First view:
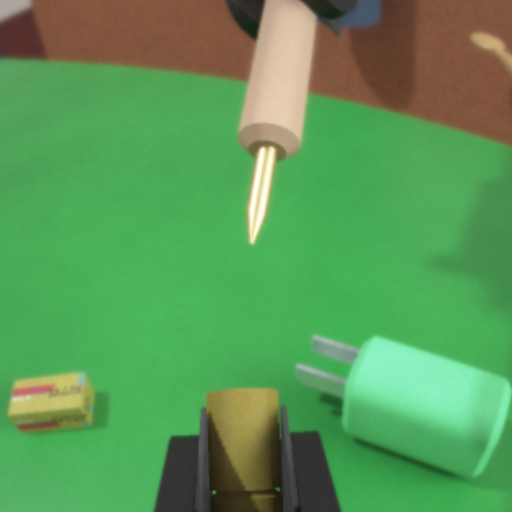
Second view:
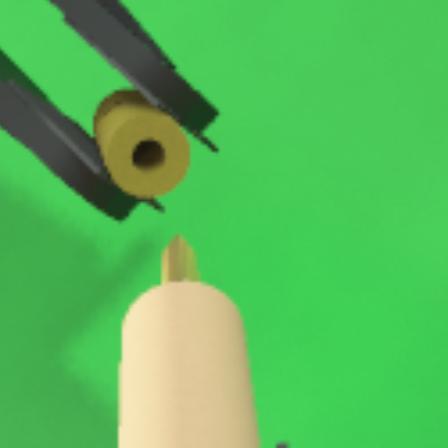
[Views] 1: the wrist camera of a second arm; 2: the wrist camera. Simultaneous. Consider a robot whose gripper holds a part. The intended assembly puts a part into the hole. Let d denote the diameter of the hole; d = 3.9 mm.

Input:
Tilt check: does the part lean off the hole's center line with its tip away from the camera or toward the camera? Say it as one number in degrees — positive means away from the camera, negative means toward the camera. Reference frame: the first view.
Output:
-3

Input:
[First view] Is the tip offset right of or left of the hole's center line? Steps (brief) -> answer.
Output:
Tip at [250, 244], hole at [241, 392]
Gap along the axis ≈ 22.2 mm
Pushed straight in, it lands at [260, 394]
Its miss has a component of 18.4 px right
Scale that way ≈ 7.29 px/mm
Offset = 18.4 / 7.29 = 2.5 mm
Final answer: Right

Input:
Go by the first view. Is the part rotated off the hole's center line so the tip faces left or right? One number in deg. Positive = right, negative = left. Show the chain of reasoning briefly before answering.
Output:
Tip at [250, 244]
50 mm back along its center line: [289, 18]
If it were straight, that would be at [231, 6]
The difference has a component of 57.8 px right
At about 5.27 px/mm, that's 57.8 / 5.27 = 11.0 mm
Its rear end leans asin(11.0 / 50) = 13° that way, so its tip points left
Final answer: -13

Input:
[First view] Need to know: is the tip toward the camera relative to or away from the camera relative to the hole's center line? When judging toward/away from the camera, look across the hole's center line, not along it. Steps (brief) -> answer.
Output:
The first view: tip at [250, 244], hole at [241, 392]
The second view: tip at [177, 236], hole at [148, 156]
Let g be the gap along the axis, d the offset away from the first view's camera, and s the offset to the right in the first view
s ≈ 2.5 mm
In the first view it looks 21.8 mm out along the axis: 0.99 g - 0.12 d = 21.8
In the second view it looks 8.0 mm out along the axis: 0.21 g + 0.94 d + 0.27 s = 8.0
Solving: g = 22.4 mm, d = 2.8 mm
Final answer: Away

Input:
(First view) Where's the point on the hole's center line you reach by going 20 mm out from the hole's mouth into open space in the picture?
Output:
[234, 253]

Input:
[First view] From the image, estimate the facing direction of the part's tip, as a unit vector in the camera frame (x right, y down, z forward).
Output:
[-0.18, 0.96, -0.21]

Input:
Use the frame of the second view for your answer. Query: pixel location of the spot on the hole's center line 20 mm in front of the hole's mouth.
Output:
[171, 193]

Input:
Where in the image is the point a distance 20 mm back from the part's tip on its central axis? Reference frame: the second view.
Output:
[183, 341]

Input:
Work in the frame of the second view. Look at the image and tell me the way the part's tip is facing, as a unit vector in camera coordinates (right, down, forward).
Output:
[0.01, -0.53, 0.85]

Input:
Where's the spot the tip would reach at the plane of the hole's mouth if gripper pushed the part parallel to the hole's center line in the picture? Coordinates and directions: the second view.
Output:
[151, 188]

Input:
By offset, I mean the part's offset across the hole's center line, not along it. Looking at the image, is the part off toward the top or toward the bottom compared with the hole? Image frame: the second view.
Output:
It's off toward the bottom of the image.

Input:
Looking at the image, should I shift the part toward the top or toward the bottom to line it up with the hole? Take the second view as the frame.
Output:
Shift it toward the top of the image.

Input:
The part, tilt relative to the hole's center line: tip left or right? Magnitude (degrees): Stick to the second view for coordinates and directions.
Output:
Right, 6°

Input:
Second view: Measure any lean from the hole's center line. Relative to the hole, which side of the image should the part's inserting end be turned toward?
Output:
Left

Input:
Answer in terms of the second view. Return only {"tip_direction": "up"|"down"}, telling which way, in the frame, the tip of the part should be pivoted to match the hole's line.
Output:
{"tip_direction": "down"}

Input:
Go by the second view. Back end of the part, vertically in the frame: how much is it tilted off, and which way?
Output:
12°, down
